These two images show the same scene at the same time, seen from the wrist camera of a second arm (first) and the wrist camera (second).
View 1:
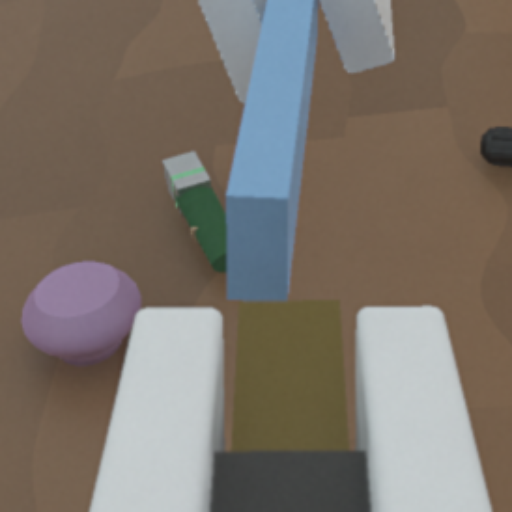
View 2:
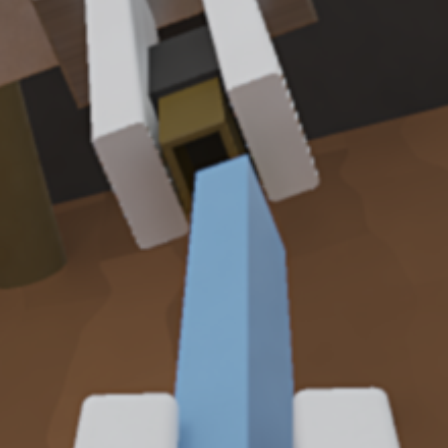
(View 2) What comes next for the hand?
Tilt the held insert's rear end 4° right, pivoting on its tip. Move the held insert 4 mm left and 2 mm away from the camera. Then push it straight in.

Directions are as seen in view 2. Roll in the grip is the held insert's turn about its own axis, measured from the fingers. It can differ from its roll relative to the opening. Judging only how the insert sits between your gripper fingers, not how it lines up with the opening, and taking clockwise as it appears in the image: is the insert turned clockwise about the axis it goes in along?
No
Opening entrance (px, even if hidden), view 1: [289, 367]
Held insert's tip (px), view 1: [257, 249]
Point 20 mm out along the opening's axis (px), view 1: [289, 261]
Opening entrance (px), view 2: [212, 183]
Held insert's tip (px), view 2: [241, 211]
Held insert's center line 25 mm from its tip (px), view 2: [240, 286]
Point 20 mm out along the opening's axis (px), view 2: [218, 230]
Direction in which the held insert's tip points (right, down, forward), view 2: [-0.01, -0.28, 0.96]
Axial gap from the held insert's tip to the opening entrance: 20 mm
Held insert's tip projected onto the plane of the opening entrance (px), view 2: [233, 165]
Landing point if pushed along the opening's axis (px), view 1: [253, 355]

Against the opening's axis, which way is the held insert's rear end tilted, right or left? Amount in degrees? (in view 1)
Right, 4°

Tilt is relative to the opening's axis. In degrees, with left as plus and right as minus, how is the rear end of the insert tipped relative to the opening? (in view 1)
-4°
